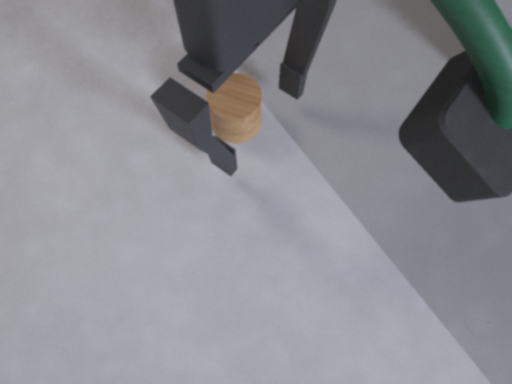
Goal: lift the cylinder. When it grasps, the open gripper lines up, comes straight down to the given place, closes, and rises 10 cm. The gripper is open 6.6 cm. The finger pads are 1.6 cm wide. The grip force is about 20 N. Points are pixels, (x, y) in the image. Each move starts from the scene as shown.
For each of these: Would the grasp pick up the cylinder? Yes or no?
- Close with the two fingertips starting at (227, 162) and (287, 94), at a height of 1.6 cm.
No
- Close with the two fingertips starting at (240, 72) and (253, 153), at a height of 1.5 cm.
Yes
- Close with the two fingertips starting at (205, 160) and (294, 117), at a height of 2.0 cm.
No
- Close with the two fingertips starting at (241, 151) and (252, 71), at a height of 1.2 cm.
Yes
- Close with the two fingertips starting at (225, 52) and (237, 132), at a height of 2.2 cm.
Yes
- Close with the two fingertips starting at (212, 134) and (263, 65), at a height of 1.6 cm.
Yes
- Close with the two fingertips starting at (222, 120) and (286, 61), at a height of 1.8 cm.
No
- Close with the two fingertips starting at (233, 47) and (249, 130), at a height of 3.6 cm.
No
